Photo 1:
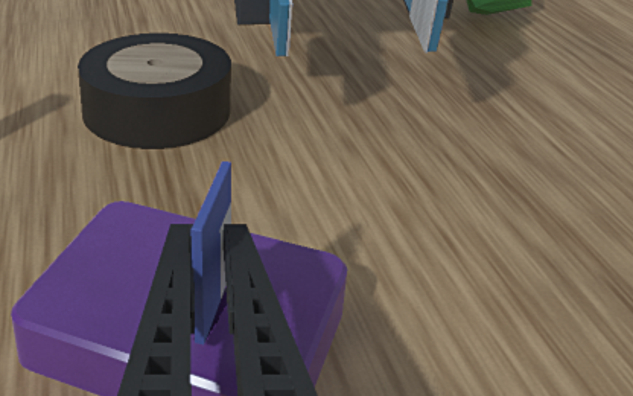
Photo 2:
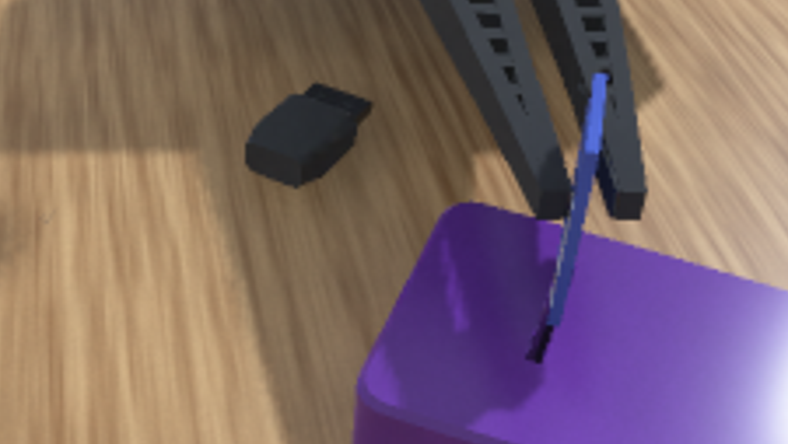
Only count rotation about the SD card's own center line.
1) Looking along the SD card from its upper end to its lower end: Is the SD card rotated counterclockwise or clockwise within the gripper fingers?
Clockwise
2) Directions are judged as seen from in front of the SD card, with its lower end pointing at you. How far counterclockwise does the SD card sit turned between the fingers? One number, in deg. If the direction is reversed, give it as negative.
17
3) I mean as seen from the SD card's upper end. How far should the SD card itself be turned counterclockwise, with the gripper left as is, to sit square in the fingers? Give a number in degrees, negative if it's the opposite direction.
17
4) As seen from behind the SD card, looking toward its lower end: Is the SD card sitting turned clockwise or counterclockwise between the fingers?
Clockwise
